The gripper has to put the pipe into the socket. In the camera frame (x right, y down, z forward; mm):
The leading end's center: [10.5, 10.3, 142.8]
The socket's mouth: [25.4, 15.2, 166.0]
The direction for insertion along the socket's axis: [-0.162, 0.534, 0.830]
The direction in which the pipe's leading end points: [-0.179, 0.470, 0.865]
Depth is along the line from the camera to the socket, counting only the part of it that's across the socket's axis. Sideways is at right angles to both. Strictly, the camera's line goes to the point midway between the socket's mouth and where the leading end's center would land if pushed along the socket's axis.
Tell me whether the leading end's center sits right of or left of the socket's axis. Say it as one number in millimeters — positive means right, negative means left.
-12.0

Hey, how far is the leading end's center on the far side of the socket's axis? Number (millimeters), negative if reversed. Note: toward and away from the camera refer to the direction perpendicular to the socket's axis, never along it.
-16.2

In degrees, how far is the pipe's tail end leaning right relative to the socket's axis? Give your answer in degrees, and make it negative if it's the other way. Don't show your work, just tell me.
3

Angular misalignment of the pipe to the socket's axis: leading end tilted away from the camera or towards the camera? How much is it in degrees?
3° away
